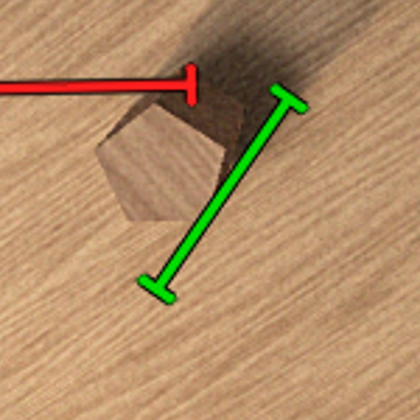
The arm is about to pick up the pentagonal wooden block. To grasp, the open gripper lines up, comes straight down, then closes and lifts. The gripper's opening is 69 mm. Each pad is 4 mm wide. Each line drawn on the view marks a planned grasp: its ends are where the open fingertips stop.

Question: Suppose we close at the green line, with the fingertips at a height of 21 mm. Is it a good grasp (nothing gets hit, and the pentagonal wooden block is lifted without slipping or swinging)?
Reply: No.
